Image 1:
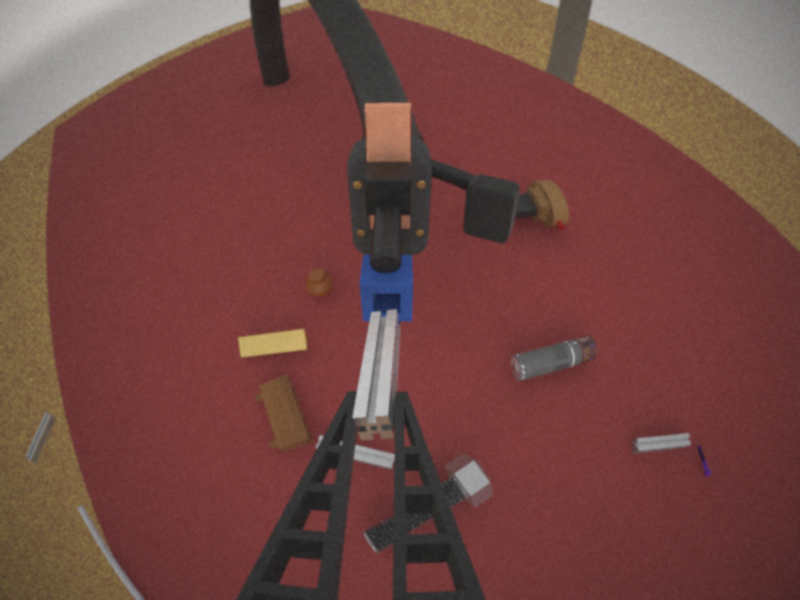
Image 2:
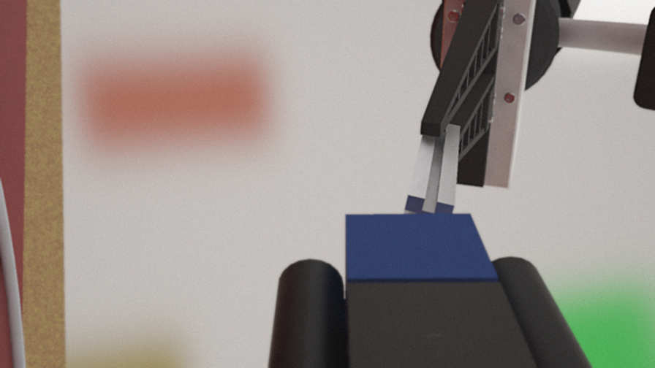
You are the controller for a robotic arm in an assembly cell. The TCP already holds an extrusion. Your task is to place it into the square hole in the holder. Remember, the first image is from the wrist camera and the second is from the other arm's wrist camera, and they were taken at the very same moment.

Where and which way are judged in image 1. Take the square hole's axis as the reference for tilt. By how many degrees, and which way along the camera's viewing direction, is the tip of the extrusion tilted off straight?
12° away from the camera
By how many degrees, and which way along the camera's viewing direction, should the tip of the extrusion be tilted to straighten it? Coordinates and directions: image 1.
12° toward the camera
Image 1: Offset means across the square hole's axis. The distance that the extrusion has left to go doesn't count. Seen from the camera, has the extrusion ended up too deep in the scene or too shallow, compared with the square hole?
Too shallow
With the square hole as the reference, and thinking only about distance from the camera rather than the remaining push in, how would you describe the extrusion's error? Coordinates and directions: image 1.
Closer to the camera than the target
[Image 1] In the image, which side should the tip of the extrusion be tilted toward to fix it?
Left
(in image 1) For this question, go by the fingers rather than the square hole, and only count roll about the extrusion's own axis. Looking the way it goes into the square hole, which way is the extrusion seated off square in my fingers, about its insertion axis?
Counterclockwise
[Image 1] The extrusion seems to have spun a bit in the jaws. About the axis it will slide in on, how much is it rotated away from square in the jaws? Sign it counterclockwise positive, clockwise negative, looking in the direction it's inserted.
9°
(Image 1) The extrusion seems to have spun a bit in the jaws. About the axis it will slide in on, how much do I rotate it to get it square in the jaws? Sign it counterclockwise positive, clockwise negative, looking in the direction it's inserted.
-9°
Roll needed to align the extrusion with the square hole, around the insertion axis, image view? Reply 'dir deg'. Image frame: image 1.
cw 10
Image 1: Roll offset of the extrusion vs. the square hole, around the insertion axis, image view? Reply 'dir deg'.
ccw 10
